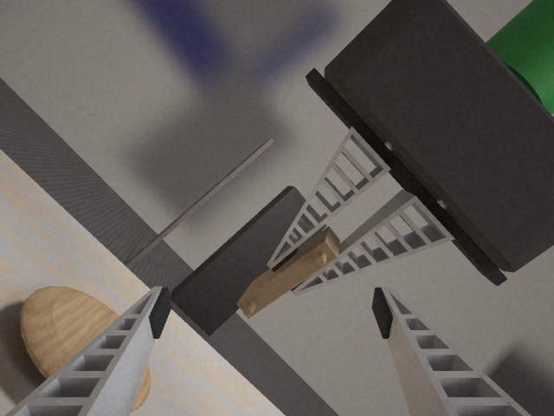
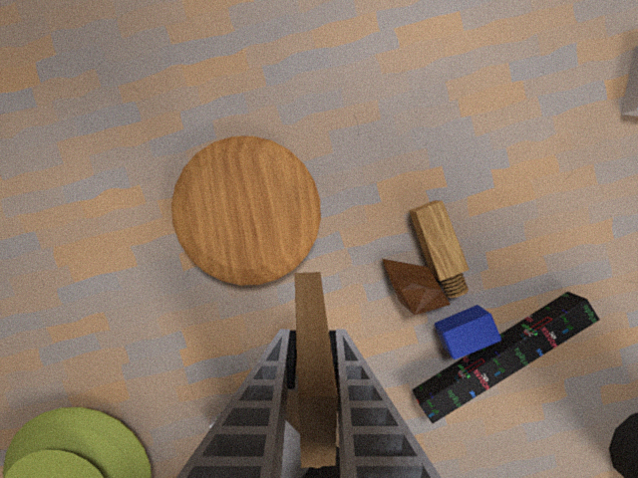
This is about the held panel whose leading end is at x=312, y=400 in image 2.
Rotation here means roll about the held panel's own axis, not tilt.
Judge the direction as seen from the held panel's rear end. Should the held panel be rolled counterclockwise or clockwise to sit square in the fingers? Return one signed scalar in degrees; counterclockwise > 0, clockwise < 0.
-4

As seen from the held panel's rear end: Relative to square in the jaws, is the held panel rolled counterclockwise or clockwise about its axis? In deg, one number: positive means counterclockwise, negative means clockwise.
4

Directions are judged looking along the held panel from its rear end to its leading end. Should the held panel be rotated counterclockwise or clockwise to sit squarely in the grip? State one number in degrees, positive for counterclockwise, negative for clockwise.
-4
